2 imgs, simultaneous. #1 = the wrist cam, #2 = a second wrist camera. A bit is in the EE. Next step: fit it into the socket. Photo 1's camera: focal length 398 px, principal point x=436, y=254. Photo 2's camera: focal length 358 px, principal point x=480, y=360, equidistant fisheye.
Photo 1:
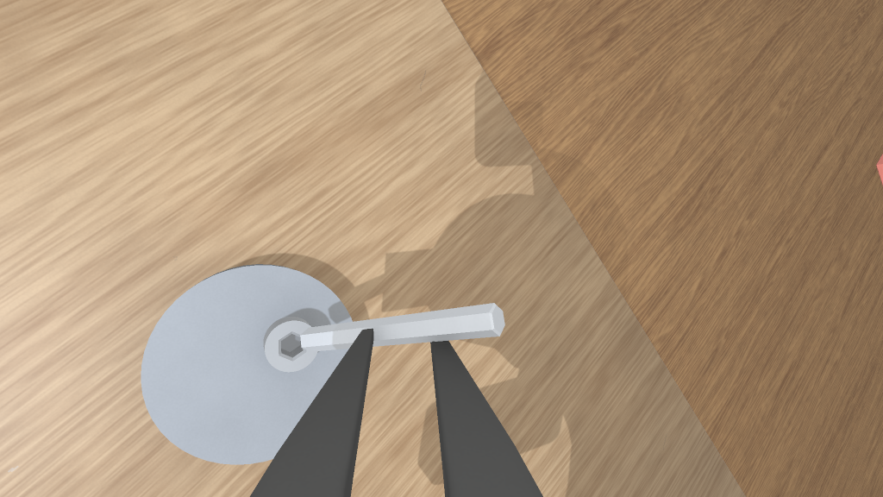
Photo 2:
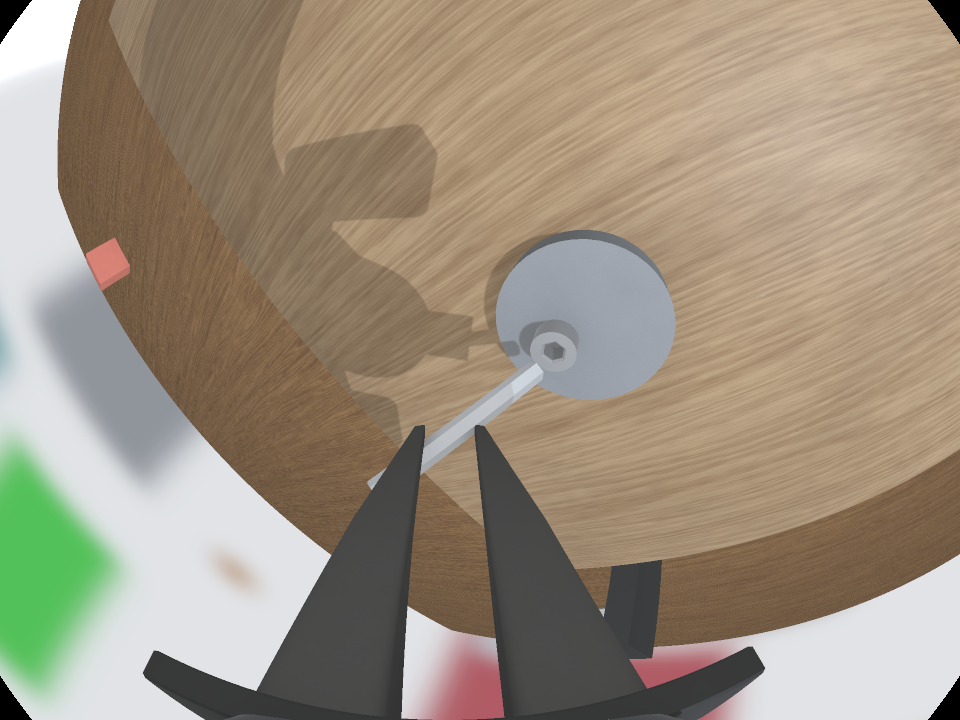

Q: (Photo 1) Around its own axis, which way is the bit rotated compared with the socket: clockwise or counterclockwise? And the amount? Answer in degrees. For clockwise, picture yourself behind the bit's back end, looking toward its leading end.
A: 0°
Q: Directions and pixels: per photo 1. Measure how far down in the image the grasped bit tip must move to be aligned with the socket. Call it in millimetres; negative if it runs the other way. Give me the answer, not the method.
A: 4
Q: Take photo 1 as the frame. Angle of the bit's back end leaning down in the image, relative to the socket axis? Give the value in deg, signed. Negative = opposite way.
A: -11
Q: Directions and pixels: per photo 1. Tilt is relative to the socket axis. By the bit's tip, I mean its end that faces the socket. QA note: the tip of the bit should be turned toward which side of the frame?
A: Right
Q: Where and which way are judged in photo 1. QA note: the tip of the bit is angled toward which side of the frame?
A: Left
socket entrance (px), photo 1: x=292, y=346
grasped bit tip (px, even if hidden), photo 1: x=308, y=339
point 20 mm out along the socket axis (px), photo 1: x=298, y=358
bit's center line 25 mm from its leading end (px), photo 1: x=355, y=334
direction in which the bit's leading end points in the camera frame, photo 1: [-0.82, 0.19, 0.55]
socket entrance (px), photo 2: x=553, y=352
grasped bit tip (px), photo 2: x=537, y=369
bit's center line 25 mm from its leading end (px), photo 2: x=491, y=405
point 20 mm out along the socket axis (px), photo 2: x=544, y=382
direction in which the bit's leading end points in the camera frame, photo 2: [0.75, -0.52, 0.42]
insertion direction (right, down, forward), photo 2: [0.32, -0.56, 0.76]
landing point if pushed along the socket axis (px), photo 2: x=541, y=357
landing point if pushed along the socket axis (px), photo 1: x=305, y=335
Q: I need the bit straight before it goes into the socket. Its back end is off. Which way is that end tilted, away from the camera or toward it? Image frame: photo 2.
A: Away from the camera.
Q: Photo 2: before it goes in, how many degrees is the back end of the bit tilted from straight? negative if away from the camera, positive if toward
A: -15°
